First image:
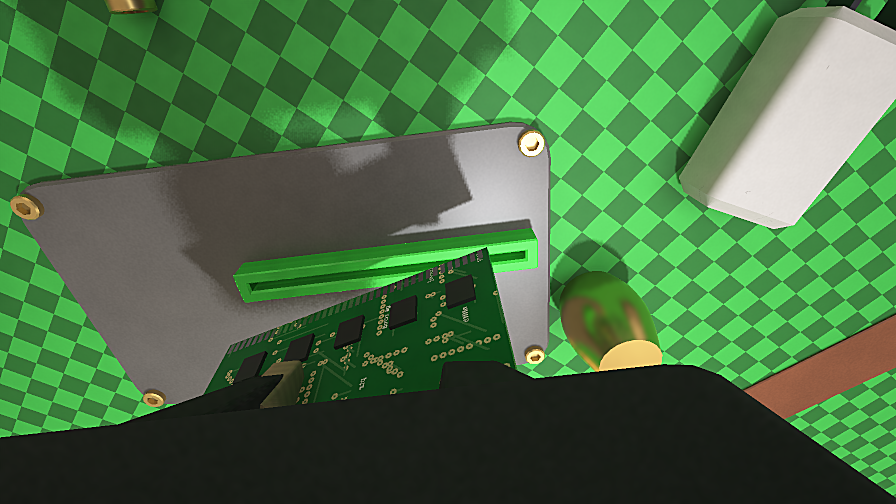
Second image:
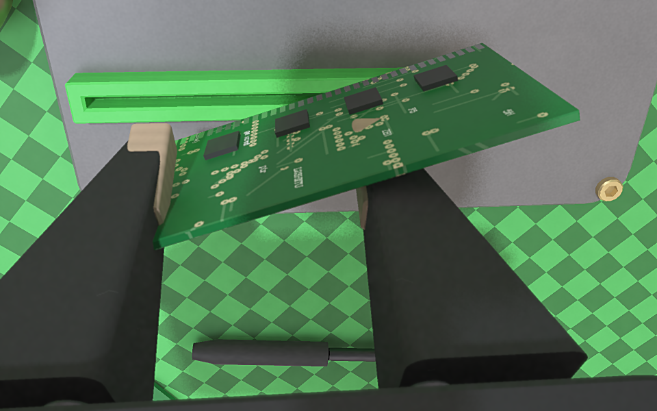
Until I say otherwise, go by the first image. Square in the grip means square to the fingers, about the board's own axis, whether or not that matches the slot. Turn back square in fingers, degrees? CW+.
+17°

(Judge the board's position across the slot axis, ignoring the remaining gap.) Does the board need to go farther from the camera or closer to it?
Closer to the camera, by 5.8 mm.

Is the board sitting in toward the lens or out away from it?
out

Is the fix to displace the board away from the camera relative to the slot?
No

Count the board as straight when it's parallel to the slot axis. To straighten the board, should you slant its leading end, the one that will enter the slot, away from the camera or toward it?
away

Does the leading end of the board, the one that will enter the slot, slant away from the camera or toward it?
toward

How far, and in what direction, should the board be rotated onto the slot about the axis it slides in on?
17 degrees clockwise

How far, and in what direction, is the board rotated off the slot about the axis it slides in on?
17 degrees counterclockwise

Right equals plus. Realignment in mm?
7.4 mm

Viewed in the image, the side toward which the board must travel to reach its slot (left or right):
Right

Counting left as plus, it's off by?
7.4 mm
